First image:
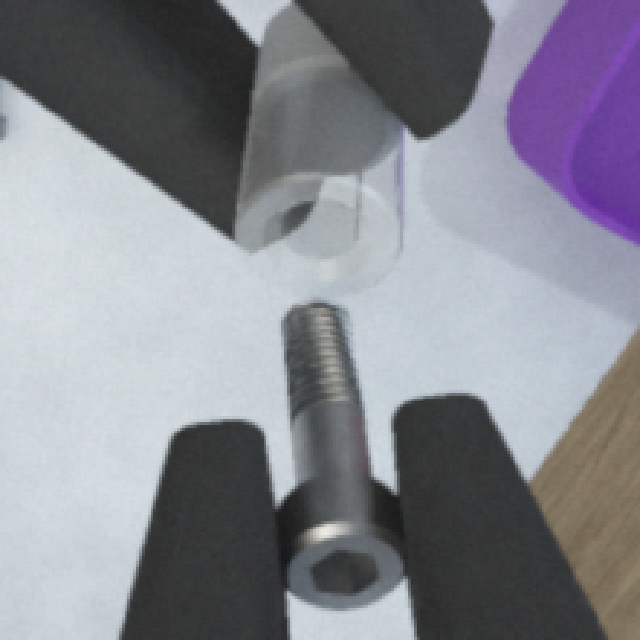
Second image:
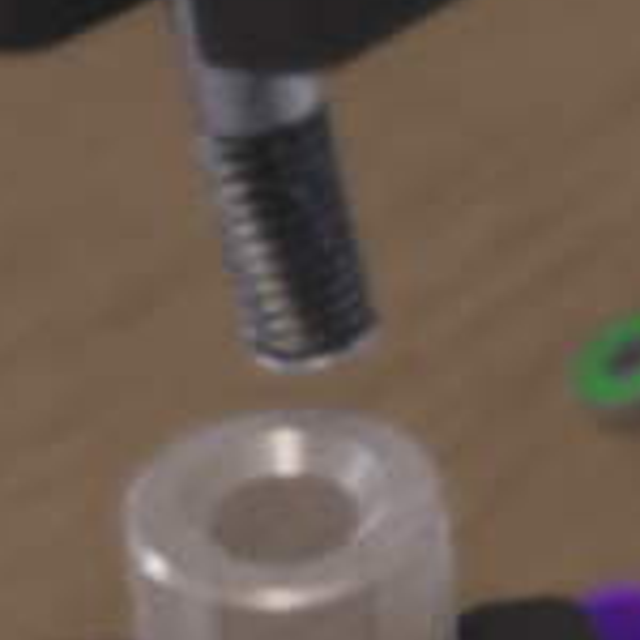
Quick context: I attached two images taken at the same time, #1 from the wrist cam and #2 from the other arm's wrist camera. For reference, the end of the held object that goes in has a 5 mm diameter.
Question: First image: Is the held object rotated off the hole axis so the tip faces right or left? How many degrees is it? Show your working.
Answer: Tip at [315, 322]
20 mm back along its center line: [343, 562]
If it were straight, that would be at [297, 567]
The difference has a component of 45.5 px right
At about 16.93 px/mm, that's 45.5 / 16.93 = 2.7 mm
Its tail end leans asin(2.7 / 20) = 8° that way, so its tip points left
So: 8° left

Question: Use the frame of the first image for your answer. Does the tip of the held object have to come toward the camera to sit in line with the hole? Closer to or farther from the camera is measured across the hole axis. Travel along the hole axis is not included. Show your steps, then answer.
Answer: The first image: tip at [315, 322], hole at [318, 241]
The second image: tip at [315, 340], hole at [282, 494]
Let g be the gap along the axis, d the offset away from the first image's camera, and s the offset to the right in the first image
s ≈ 0.3 mm
In the first image it looks 5.6 mm out along the axis: 0.68 g + 0.74 d = 5.6
In the second image it looks 1.9 mm across the axis (right is positive): 0.72 d - 0.69 s = 1.9
Solving: g = 5.1 mm, d = 2.9 mm
So: Yes

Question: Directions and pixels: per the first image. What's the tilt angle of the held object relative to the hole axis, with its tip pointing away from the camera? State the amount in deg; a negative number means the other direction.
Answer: 2

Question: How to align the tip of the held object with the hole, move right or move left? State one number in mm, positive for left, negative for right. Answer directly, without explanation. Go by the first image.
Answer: 0.3
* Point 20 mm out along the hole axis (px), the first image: [300, 465]
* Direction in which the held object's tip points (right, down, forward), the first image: [-0.06, -0.53, 0.84]
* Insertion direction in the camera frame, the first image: [0.08, -0.56, 0.83]
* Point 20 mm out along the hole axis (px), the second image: [225, 9]
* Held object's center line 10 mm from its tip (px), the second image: [256, 98]
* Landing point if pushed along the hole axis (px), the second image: [327, 454]
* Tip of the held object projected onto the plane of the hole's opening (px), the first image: [319, 271]
